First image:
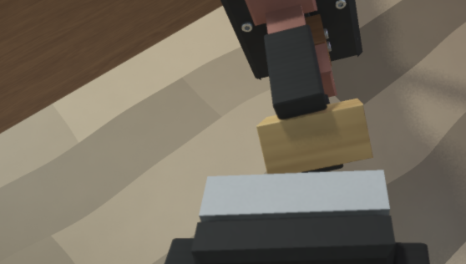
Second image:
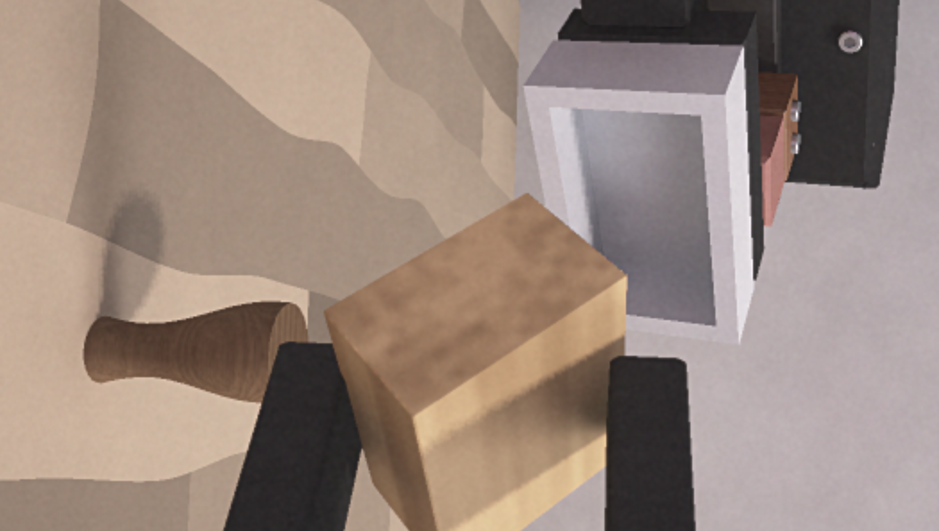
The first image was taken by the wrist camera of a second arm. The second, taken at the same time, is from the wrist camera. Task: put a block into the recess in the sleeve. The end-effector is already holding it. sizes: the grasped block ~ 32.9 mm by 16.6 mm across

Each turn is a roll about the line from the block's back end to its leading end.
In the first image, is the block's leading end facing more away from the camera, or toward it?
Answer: toward
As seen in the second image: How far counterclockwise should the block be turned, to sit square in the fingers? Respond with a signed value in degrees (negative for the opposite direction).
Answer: -3
